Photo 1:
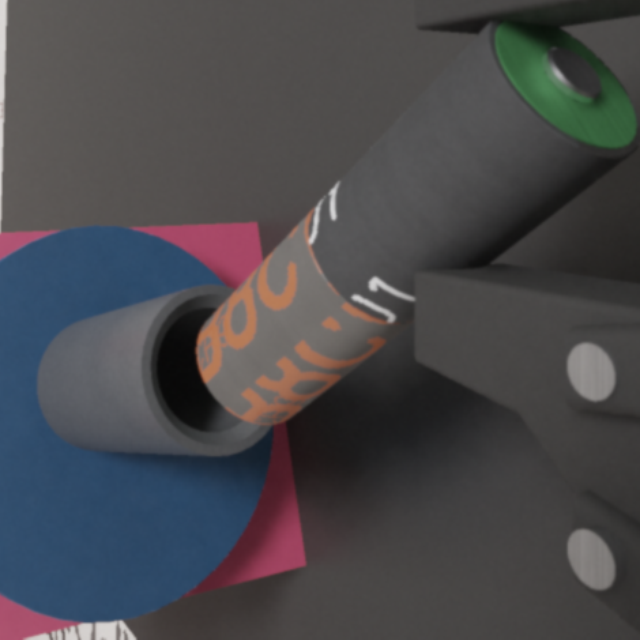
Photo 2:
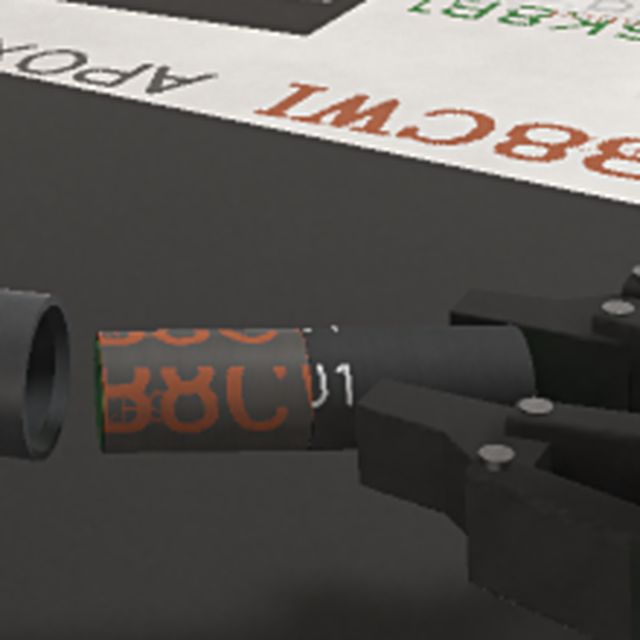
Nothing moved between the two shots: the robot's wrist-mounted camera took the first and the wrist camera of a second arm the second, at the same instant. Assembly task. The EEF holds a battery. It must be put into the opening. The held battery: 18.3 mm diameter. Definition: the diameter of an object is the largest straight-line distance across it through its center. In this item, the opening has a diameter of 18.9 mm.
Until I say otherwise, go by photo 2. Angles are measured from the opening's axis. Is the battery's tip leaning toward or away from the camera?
It's leaning toward the camera.
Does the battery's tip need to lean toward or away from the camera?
It needs to lean away from the camera.
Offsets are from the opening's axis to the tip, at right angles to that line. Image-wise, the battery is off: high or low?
Low
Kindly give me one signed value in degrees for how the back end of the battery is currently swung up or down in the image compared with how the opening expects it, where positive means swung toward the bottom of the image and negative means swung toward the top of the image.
-8°
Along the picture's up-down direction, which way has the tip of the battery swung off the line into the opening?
Downward
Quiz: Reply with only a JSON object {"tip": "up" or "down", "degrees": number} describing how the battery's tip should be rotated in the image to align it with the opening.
{"tip": "up", "degrees": 8}
